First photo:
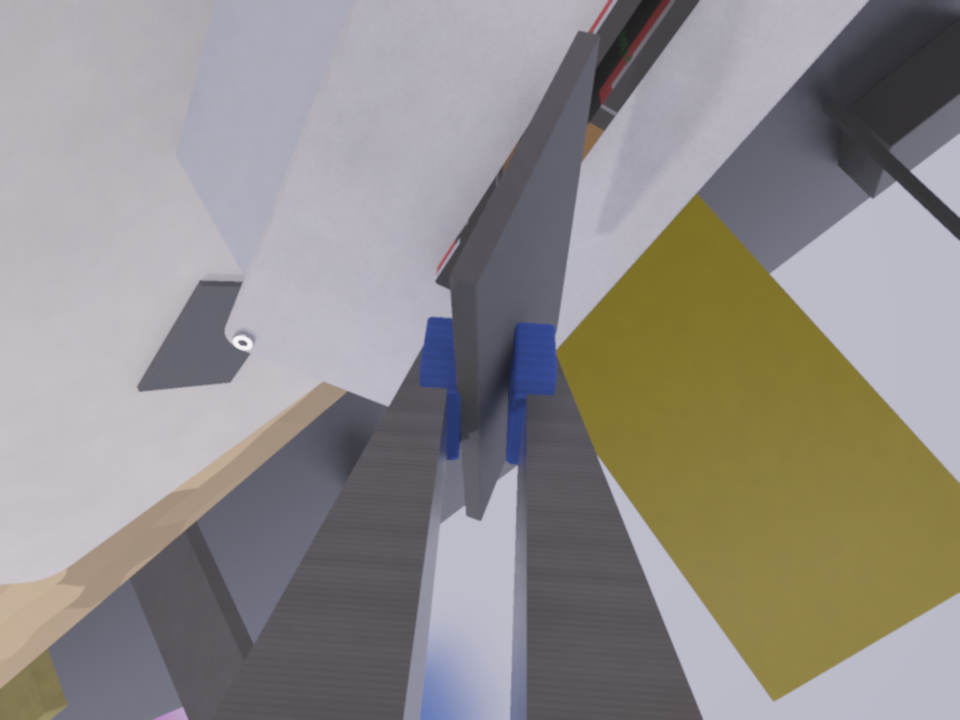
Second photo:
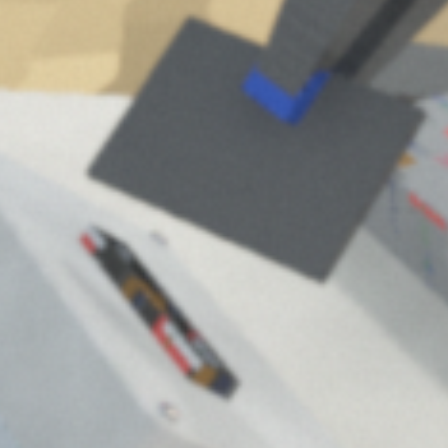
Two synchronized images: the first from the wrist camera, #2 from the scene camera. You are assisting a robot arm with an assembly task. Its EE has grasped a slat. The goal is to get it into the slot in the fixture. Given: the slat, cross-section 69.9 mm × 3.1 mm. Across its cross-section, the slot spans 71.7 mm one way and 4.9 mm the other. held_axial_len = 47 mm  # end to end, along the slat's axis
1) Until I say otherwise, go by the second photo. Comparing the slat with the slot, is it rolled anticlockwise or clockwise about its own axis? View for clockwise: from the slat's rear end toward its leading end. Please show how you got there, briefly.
Across its leading end, its midline runs from (86, 176) to (321, 283)
Matched to the slot, that would run from (123, 212) to (284, 245)
So it's rolled about 26° anticlockwise
Final answer: Anticlockwise

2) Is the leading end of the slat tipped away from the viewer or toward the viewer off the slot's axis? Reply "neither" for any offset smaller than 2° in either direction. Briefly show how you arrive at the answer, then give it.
If it were straight, the slat would be seen about 81° from end-on
It's seen about 103° from end-on
Its rear end leans 103 - 81 = 22° away from the viewer, so its leading end points toward the viewer
Final answer: Toward

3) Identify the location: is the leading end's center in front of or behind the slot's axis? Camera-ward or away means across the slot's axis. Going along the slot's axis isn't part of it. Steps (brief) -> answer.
The second photo: leading end at (199, 228), slot at (161, 298)
The first photo: leading end at (565, 214), slot at (547, 160)
Let g be the gap along the axis, d the offset away from the second photo's camera, and s the offset to the right in the second photo
s ≈ -1.5 mm
In the second photo it looks 18.1 mm out along the axis: 0.98 g + 0.18 d = 18.1
In the first photo it looks 2.9 mm across the axis (right is positive): -0.9 d - 0.44 s = 2.9
Solving: g = 18.9 mm, d = -2.5 mm
Final answer: In front
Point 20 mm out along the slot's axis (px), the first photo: (549, 218)
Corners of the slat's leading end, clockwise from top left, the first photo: (578, 29), (600, 34), (557, 330), (543, 326)
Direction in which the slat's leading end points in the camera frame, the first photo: [0.36, -0.79, 0.50]
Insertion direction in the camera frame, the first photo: [0.06, -0.71, 0.71]
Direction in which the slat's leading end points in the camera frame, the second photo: [-0.52, 0.78, -0.34]
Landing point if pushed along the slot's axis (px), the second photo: (155, 296)
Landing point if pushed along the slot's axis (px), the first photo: (562, 161)
